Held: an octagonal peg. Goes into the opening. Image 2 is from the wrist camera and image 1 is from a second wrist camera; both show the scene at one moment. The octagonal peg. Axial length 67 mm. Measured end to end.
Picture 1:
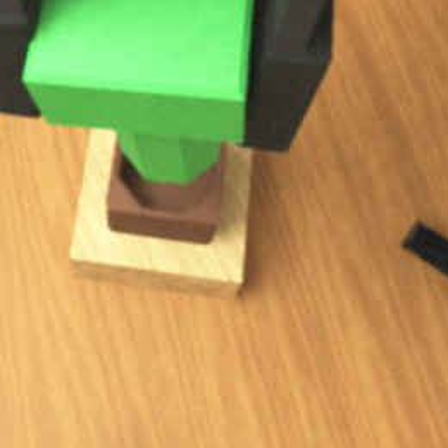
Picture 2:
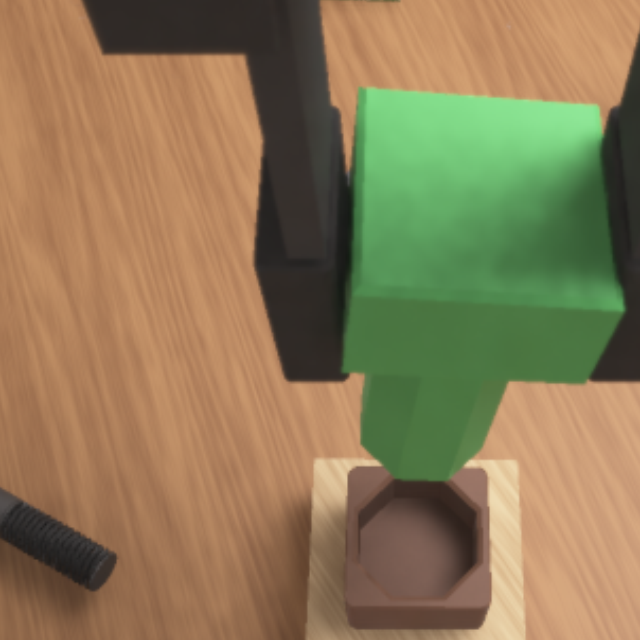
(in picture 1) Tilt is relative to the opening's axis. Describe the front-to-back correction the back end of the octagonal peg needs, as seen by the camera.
Leaning away from the camera
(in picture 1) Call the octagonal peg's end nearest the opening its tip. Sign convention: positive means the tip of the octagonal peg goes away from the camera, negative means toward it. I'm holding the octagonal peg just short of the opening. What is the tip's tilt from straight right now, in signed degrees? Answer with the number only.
4
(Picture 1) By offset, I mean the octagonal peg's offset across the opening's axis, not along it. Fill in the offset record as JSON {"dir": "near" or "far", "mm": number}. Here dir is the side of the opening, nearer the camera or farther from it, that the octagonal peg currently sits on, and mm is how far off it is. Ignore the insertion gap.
{"dir": "near", "mm": 8.3}
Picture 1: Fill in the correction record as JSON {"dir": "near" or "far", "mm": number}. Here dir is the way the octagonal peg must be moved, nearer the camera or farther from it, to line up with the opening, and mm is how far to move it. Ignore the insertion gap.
{"dir": "far", "mm": 8.3}
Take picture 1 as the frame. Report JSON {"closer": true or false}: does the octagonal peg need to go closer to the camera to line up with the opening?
{"closer": false}
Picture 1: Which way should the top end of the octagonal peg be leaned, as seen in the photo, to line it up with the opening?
Right
